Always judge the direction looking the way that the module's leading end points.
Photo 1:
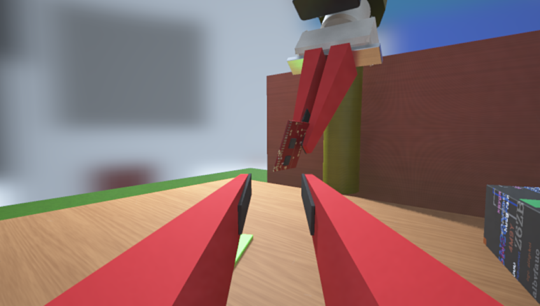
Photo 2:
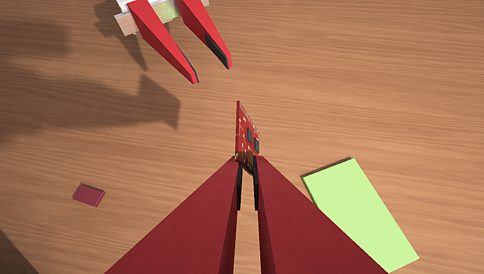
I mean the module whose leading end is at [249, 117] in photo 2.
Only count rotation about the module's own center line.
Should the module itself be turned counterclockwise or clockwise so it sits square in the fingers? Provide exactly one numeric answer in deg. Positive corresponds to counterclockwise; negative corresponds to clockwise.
-18
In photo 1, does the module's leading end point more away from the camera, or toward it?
toward
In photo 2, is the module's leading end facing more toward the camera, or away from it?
away
